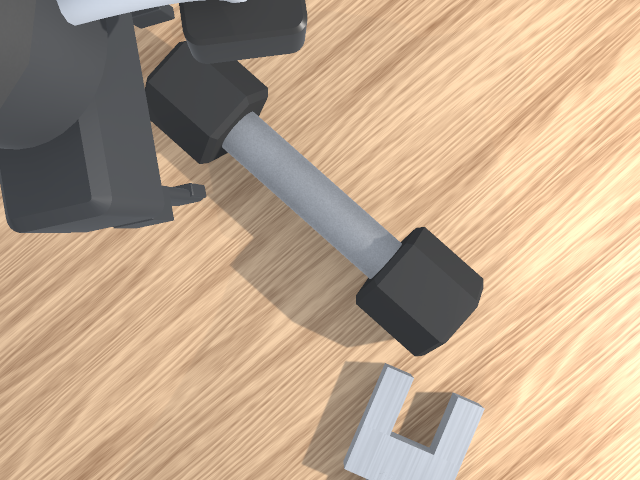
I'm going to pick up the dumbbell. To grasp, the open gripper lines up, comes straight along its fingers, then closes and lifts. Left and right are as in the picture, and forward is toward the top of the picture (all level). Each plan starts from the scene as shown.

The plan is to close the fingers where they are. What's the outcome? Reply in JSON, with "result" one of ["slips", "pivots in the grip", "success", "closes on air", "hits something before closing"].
{"result": "slips"}

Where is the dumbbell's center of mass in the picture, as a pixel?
(311, 195)

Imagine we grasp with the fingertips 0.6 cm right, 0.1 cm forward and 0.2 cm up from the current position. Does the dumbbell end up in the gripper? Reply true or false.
false
